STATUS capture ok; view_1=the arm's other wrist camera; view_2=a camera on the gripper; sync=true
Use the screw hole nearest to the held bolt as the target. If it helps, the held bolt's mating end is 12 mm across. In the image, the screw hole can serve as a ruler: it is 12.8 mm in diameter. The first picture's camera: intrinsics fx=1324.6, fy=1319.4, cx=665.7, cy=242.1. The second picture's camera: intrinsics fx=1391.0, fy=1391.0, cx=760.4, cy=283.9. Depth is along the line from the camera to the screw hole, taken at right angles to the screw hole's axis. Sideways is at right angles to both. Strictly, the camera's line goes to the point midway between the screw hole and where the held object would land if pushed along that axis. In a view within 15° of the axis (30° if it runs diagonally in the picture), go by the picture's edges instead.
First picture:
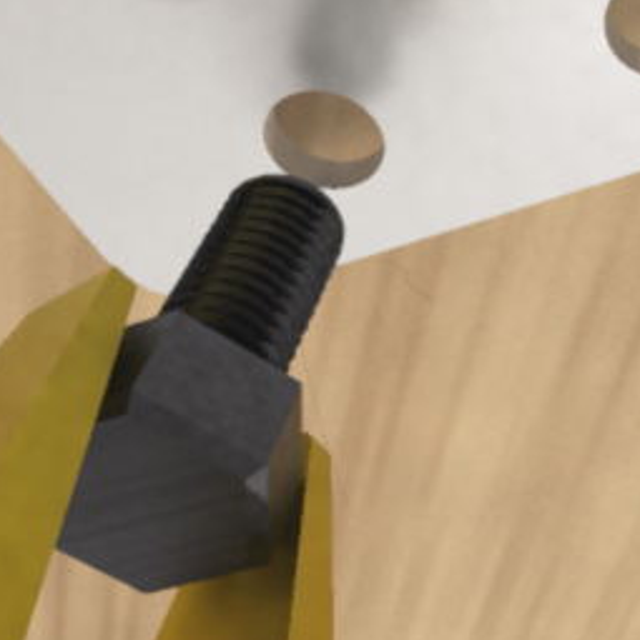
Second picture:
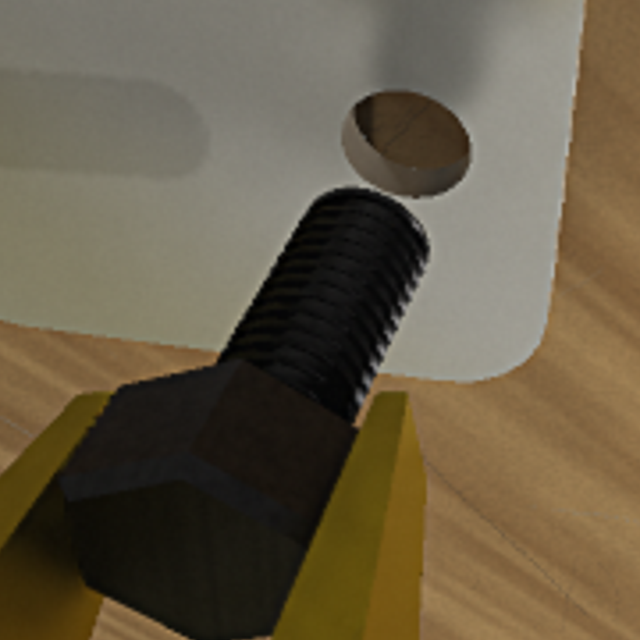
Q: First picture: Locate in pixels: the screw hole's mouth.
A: (324, 141)

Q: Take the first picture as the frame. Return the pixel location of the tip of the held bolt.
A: (287, 222)

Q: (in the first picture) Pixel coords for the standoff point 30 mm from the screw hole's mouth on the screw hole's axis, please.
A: (256, 335)

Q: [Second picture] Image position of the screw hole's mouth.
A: (406, 145)

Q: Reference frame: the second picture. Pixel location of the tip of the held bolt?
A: (368, 236)

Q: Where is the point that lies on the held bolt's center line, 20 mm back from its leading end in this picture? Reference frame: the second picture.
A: (288, 387)

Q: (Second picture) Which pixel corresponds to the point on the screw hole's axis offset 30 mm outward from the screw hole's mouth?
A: (334, 348)

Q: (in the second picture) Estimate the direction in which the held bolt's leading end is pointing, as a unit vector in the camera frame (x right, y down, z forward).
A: [0.10, -0.63, 0.77]

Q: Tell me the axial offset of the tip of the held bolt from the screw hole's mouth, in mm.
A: 14.4

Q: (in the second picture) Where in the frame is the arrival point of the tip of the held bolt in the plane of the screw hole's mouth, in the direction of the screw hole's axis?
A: (400, 148)

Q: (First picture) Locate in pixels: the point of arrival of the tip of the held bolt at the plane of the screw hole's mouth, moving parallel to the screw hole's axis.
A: (317, 138)

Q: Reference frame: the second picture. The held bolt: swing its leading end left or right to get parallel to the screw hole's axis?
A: Left

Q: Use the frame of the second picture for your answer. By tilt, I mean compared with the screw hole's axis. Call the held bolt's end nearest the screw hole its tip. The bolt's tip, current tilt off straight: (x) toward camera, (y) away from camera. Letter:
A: x

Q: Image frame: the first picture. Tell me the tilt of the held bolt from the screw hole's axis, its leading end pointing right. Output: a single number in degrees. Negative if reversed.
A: 5
